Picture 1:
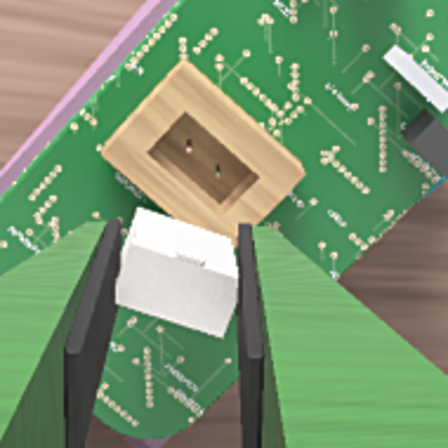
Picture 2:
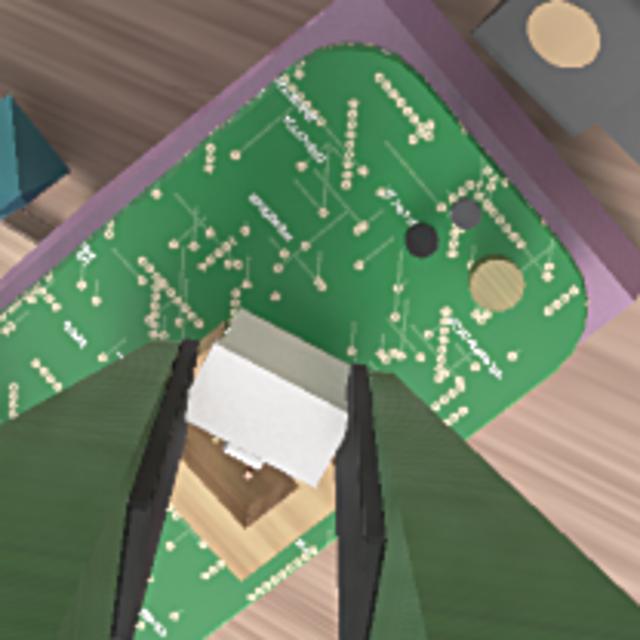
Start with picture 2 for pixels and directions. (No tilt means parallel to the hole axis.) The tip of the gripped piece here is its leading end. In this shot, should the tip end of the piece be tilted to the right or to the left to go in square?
It should be tilted to the left.

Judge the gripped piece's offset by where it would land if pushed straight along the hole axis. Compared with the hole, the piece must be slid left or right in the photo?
Left

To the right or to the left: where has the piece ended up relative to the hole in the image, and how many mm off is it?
To the right, 3.7 mm

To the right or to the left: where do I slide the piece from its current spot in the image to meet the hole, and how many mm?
To the left, 3.7 mm

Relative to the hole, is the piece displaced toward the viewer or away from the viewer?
Toward the viewer

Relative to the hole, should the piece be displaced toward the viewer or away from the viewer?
Away from the viewer

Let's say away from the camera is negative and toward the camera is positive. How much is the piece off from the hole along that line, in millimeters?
+13.2 mm

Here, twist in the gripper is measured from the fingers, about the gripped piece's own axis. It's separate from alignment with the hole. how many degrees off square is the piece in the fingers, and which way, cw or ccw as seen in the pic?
19.2° cw

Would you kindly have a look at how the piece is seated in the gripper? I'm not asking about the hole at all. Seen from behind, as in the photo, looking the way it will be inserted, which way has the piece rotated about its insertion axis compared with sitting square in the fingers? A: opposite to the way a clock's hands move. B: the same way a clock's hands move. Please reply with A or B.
B

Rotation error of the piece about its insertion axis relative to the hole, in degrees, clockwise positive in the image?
-22.0

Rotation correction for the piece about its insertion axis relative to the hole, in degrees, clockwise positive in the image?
+22.0

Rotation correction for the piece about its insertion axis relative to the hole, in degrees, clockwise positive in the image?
+22.0
